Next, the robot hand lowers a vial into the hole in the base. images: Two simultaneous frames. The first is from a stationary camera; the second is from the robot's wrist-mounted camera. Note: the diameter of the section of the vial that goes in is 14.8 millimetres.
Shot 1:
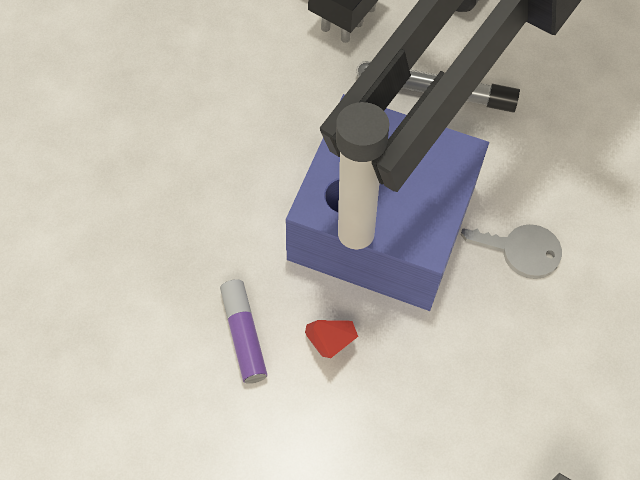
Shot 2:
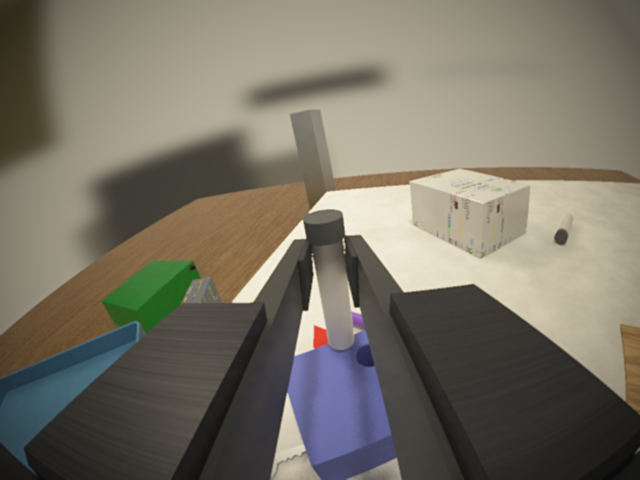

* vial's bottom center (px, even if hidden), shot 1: (356,234)
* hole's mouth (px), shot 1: (345,195)
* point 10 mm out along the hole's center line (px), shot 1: (346,183)
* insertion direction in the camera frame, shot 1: [-0.02, 0.46, 0.89]
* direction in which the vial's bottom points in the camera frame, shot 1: [0.00, 0.48, 0.88]
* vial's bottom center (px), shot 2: (341,341)
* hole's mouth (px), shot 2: (370,354)
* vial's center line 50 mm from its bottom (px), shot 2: (330,267)
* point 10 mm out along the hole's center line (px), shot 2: (369,342)
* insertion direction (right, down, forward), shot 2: [0.19, 0.89, 0.41]
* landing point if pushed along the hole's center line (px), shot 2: (341,343)
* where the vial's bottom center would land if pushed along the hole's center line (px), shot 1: (356,235)
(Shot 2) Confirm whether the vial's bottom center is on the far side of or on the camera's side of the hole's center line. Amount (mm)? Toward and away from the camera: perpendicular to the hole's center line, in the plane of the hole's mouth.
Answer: far side, 12.2 mm
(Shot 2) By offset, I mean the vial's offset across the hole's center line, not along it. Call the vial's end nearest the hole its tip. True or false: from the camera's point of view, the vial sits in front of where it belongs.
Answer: False
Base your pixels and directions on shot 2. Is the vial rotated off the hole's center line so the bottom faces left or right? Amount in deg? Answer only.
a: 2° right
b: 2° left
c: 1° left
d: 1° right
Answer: b
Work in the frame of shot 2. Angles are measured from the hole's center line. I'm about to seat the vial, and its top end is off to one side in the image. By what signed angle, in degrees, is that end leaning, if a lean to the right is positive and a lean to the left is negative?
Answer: 2°
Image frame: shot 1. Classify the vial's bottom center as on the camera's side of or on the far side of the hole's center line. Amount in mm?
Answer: camera's side, 18.3 mm
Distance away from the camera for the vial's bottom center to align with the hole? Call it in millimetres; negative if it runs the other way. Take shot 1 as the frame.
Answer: 18.3
